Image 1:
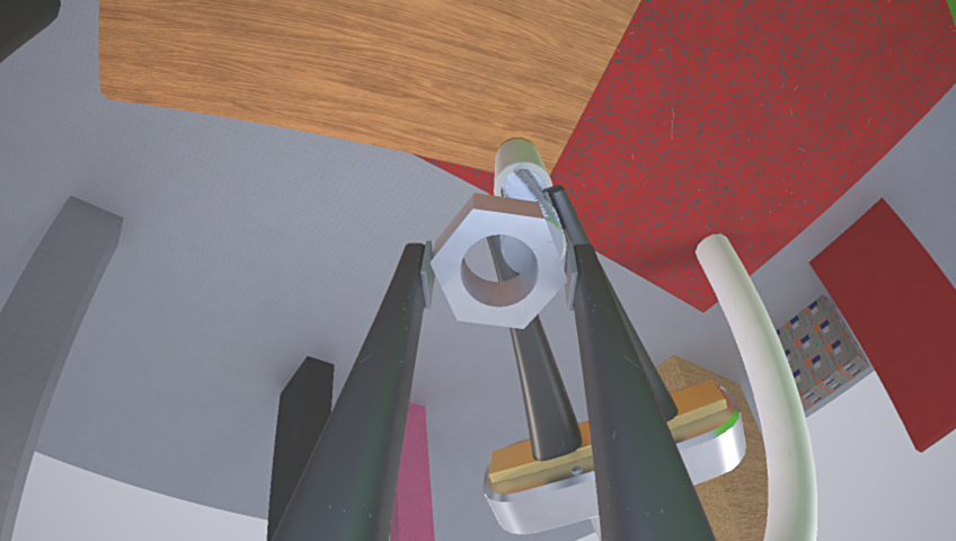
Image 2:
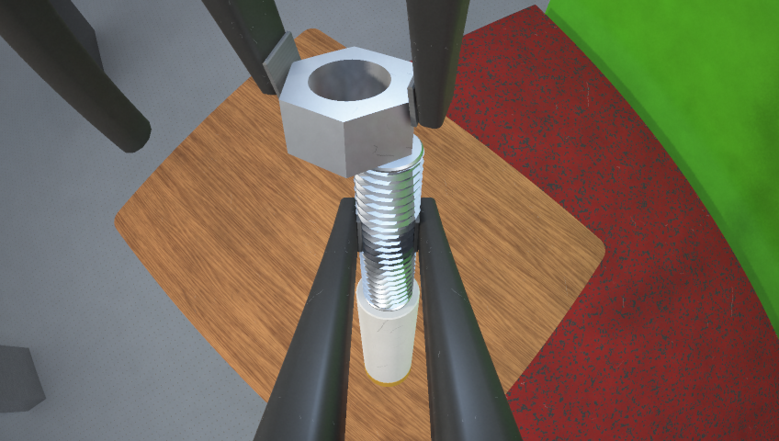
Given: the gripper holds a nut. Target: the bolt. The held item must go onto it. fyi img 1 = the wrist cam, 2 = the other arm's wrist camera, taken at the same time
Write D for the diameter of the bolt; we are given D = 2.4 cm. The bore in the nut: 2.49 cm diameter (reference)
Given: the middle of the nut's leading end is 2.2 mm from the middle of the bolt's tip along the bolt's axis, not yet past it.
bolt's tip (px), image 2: (387, 146)
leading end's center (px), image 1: (497, 249)
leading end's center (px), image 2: (351, 132)
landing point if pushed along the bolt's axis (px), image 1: (497, 247)
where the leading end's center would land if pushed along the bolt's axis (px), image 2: (351, 137)
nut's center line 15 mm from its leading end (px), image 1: (499, 265)
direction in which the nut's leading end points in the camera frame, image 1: [0.01, -0.39, 0.92]
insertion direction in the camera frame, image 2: [0.00, 0.66, 0.75]
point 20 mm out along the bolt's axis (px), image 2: (387, 92)
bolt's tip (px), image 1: (533, 247)
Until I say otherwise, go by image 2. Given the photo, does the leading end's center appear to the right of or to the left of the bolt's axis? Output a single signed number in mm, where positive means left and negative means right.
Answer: 12
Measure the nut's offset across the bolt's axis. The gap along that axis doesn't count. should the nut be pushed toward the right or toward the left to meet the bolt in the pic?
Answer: toward the right
